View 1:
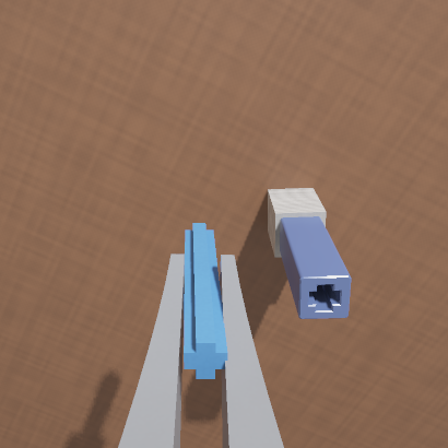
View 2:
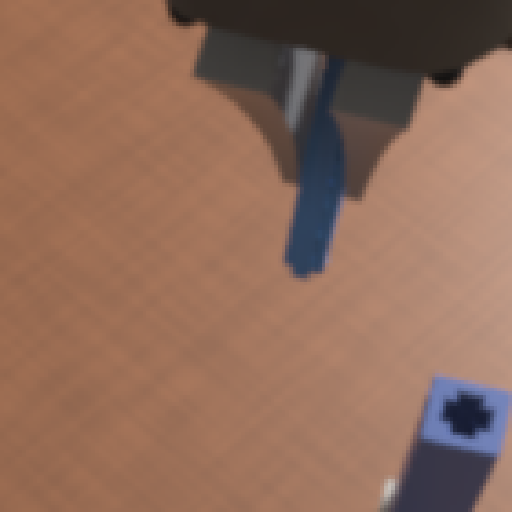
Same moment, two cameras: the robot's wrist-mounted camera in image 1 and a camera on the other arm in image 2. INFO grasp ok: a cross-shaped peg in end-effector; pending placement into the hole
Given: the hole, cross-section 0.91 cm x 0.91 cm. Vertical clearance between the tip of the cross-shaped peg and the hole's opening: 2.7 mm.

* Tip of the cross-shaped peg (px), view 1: [199, 235]
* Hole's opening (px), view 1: [324, 298]
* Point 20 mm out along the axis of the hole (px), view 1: [341, 341]
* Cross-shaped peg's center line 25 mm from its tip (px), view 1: [201, 280]
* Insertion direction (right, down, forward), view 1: [0.04, -0.38, 0.93]
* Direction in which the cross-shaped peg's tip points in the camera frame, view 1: [0.01, -0.35, 0.94]
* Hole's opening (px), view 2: [466, 414]
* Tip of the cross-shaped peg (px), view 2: [304, 262]
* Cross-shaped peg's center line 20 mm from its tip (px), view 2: [322, 186]
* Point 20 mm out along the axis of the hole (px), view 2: [493, 349]
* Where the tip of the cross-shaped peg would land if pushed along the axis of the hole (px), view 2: [302, 272]
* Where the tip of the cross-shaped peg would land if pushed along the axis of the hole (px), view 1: [199, 231]
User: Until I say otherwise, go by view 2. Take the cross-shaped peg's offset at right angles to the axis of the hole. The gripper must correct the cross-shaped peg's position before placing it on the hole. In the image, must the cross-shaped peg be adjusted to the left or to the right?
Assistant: To the right
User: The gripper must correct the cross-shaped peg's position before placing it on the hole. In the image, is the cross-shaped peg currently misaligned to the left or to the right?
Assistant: To the left
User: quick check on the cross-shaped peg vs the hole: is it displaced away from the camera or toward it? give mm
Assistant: away from the camera, 23.3 mm
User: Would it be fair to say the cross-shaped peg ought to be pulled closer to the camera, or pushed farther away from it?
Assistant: pulled
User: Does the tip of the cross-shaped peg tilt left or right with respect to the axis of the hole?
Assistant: Left
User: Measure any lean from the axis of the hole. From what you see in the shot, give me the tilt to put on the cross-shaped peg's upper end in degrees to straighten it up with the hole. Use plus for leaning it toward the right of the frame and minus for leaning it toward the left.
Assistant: -1.8°
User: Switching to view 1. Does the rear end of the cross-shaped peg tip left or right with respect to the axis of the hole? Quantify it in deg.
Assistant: 2.1 deg right
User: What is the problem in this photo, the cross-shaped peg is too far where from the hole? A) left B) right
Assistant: A
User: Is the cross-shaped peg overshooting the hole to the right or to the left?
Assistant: left
